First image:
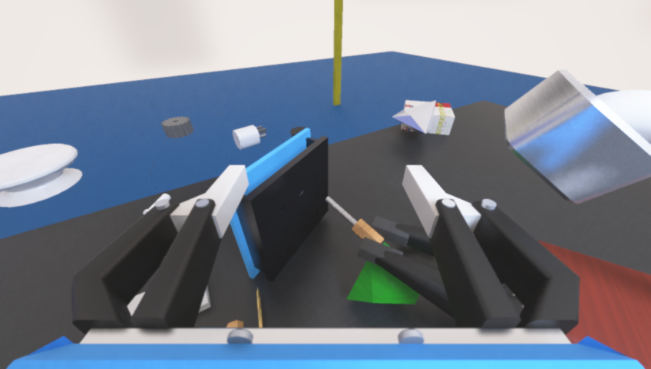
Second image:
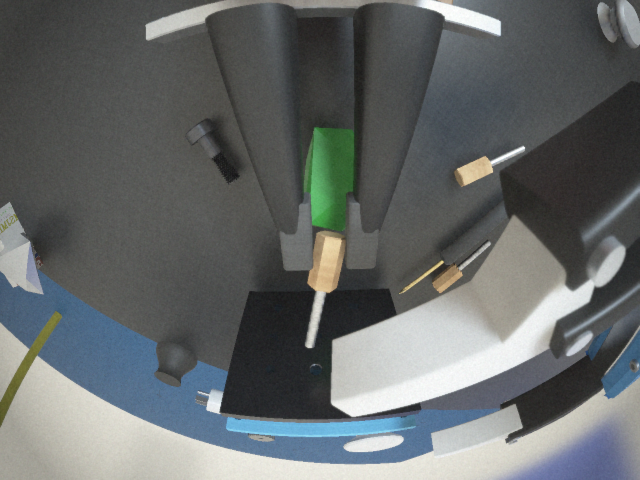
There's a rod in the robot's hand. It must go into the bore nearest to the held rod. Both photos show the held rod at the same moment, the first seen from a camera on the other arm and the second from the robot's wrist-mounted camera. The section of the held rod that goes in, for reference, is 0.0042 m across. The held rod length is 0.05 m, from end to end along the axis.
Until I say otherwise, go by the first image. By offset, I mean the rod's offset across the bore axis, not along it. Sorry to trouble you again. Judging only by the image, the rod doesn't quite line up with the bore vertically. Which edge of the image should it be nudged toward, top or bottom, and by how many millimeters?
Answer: Bottom, 1 mm
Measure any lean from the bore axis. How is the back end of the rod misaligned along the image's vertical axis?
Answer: Tilted down
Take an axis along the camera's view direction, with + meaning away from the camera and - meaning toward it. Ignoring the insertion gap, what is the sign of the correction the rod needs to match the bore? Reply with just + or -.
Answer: -
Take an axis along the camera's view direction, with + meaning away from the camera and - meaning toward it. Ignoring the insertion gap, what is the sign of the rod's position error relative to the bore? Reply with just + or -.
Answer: +
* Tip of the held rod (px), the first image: (327, 198)
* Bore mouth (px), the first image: (300, 191)
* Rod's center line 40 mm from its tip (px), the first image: (368, 235)
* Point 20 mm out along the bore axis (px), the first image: (323, 199)
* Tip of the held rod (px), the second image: (309, 345)
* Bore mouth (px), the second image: (315, 369)
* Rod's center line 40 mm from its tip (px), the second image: (327, 259)
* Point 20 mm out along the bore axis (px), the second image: (314, 347)
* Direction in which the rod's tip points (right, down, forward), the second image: [-0.18, 0.95, 0.24]
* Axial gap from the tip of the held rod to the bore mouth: 22 mm
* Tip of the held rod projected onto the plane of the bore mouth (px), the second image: (312, 369)
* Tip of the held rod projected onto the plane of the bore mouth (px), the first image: (302, 189)
